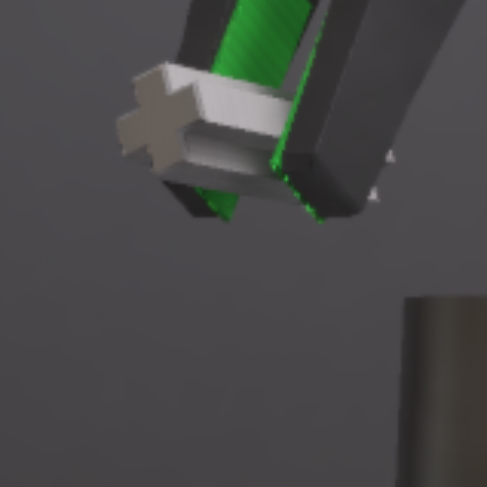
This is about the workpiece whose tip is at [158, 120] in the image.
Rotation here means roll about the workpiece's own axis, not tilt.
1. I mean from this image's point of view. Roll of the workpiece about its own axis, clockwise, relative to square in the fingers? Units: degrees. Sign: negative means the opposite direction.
-21
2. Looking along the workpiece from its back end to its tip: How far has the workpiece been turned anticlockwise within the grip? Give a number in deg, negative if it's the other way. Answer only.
-21
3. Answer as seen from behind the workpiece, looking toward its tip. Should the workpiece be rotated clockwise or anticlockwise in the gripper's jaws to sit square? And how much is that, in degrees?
21° anticlockwise
